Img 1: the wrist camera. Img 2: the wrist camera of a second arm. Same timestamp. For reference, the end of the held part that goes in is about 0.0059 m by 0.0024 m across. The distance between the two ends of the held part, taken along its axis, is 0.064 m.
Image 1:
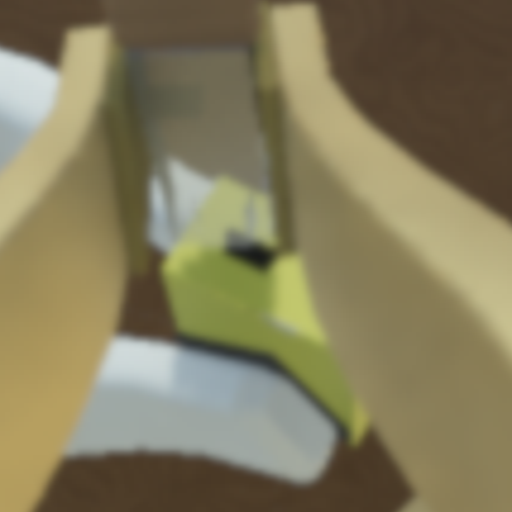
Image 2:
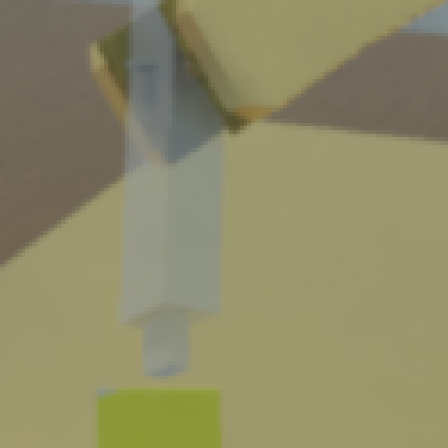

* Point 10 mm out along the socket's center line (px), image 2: [163, 302]
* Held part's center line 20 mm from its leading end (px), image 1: [211, 150]
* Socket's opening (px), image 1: [250, 251]
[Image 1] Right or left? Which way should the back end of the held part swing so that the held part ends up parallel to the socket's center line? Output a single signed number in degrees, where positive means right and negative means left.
0
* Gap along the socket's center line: 2.5 mm
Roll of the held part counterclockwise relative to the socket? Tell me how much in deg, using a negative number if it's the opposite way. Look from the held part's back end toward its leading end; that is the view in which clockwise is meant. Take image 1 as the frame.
+29
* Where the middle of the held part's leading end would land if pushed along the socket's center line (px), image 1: [229, 245]
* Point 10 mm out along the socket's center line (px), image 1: [243, 208]
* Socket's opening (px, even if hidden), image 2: [163, 401]
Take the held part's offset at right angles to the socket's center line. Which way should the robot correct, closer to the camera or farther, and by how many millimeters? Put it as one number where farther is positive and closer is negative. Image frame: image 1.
-1.0 mm
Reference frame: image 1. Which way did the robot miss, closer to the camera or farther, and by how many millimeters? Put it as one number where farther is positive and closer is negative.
+1.0 mm
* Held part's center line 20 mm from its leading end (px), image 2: [173, 176]
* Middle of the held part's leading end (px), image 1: [227, 235]
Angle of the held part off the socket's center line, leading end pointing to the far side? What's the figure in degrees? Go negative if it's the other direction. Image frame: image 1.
+2
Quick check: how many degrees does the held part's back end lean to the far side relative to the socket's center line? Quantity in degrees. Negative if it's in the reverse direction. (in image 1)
-2
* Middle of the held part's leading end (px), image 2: [167, 372]
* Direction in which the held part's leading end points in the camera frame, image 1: [0.12, 0.39, 0.91]
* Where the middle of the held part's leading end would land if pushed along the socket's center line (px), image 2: [167, 397]
